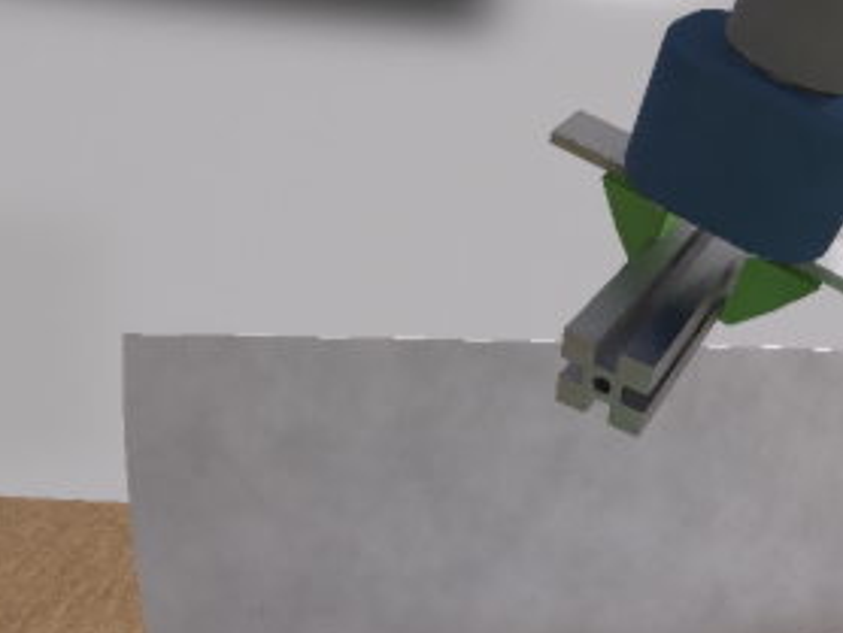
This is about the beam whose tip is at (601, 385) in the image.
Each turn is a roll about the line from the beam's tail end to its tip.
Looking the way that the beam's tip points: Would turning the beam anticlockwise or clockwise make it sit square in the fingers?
Anticlockwise
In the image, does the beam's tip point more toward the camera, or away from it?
Toward
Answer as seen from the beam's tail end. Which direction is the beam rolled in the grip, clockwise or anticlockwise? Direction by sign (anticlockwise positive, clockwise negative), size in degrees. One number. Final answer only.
-8
